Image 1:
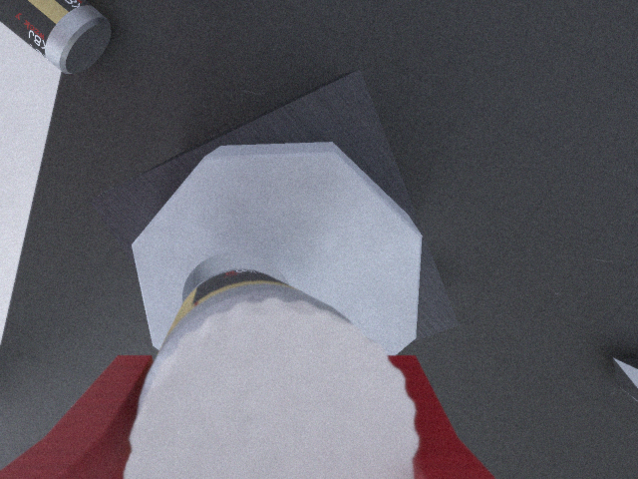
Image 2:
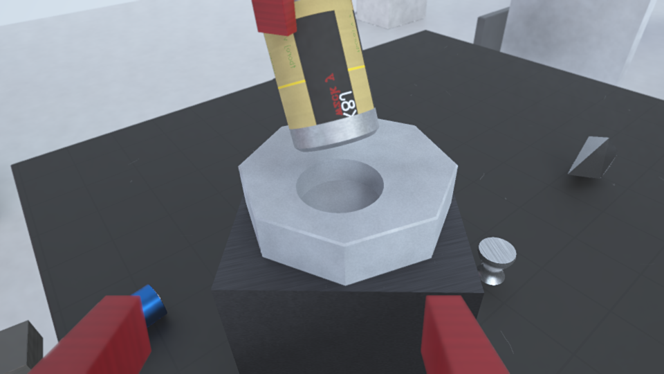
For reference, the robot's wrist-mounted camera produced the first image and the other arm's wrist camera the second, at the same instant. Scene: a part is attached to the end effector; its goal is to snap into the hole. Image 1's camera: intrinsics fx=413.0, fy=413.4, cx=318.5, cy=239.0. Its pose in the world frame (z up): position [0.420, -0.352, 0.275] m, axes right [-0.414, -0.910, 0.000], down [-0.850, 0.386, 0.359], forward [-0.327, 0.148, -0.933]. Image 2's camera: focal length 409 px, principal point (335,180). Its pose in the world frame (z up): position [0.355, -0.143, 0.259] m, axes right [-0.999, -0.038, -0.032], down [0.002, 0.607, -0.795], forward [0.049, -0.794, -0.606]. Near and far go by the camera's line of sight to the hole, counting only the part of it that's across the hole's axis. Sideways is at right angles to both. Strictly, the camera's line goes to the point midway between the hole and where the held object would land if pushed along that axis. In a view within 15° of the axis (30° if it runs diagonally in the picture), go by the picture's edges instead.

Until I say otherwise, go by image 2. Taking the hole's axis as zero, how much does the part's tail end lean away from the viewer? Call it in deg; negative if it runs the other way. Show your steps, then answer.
If it were straight, the part would be seen about 58° from end-on
It's seen about 82° from end-on
Its tail end leans 82 - 58 = 24° away from the viewer, so its leading end points toward the viewer
=> 24

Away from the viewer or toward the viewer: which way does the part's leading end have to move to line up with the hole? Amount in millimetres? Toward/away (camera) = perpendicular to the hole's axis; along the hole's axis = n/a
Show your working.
Image 2: leading end at (337,140), hole at (339,183)
Image 1: leading end at (239,329), hole at (238,303)
Let g be the gap along the axis, d the offset away from image 2's camera, and s the offset to the right in image 2
s ≈ -0.4 mm
In image 2 it looks 19.2 mm out along the axis: 0.79 g + 0.61 d = 19.2
In image 1 it looks 7.4 mm out along the axis: 0.52 g - 0.64 d + 0.57 s = 7.4
Solving: g = 20.6 mm, d = 4.8 mm
=> Toward, 4.8 mm

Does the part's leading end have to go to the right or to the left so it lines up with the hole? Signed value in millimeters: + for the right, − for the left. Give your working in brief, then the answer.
Leading end at (337,140), hole at (339,183)
Gap along the axis ≈ 20.5 mm
Pushed straight in, it lands at (338,177)
Its miss has a component of 0.8 px to the left
Scale that way ≈ 2.12 px/mm
Offset = 0.8 / 2.12 = 0.4 mm
=> 0.4

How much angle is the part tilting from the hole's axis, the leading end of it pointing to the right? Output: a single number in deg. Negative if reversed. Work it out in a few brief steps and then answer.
Leading end at (337,140)
50 mm back along its center line: (309,24)
If it were straight, that would be at (333,25)
The difference has a component of 26.0 px to the left
At about 2.53 px/mm, that's 26.0 / 2.53 = 10.3 mm
Its tail end leans asin(10.3 / 50) = 12° that way, so its leading end points to the right
=> 12
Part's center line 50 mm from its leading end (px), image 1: (256,377)
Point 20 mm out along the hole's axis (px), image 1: (227,335)
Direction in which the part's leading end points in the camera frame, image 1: [-0.26, 0.02, 0.97]
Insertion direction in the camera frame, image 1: [0.00, -0.36, 0.93]
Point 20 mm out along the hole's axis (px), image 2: (338,147)
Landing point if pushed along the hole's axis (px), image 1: (249,297)

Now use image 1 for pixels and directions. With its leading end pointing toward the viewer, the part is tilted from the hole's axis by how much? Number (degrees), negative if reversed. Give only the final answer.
-26
